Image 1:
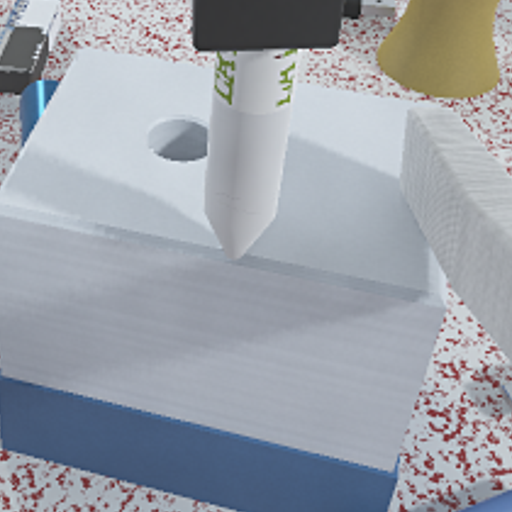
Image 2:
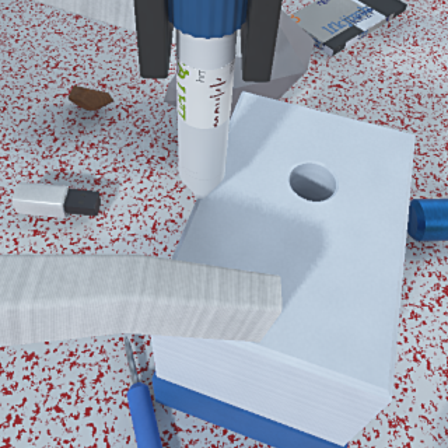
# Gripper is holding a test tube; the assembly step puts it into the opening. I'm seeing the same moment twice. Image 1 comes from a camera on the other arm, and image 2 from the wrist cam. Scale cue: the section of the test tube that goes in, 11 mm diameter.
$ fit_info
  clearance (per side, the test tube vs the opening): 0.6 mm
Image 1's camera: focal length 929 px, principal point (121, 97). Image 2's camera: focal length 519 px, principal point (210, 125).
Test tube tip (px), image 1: (233, 252)
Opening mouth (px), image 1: (181, 137)
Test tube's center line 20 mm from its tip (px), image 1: (245, 153)
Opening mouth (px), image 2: (312, 180)
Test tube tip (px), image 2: (201, 194)
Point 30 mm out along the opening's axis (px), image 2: (337, 99)
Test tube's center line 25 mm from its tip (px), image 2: (203, 128)
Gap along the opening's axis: 0.2 mm
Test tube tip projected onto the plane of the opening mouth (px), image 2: (201, 194)
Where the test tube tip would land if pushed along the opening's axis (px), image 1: (233, 253)

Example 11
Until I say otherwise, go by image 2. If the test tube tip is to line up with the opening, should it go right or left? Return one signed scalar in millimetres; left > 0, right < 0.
-27.5

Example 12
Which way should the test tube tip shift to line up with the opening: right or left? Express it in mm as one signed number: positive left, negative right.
-27.5

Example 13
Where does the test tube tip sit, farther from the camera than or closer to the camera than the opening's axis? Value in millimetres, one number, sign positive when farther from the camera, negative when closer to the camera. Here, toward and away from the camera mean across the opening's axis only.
-10.9

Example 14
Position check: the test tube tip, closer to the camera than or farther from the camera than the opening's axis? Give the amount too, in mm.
10.9 mm closer
